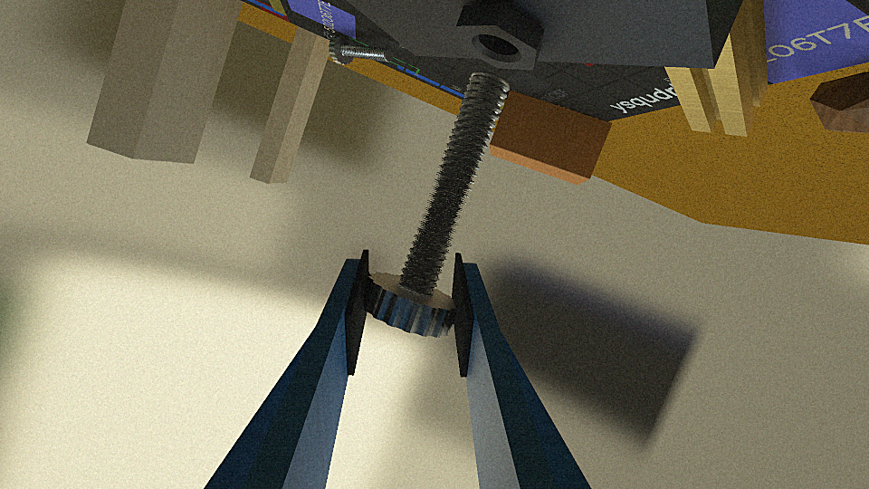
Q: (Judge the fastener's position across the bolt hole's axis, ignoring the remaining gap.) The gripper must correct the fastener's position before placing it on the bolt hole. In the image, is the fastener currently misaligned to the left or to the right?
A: To the right
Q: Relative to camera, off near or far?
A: Near
